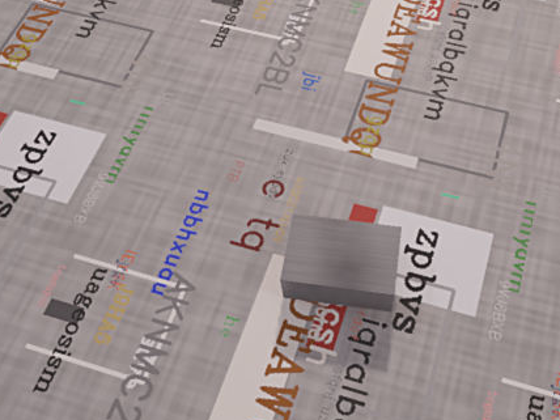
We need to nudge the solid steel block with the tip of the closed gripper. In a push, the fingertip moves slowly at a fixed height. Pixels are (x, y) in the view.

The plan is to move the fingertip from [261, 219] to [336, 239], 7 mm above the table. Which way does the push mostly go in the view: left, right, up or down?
right

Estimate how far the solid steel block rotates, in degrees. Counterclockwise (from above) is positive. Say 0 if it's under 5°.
-27
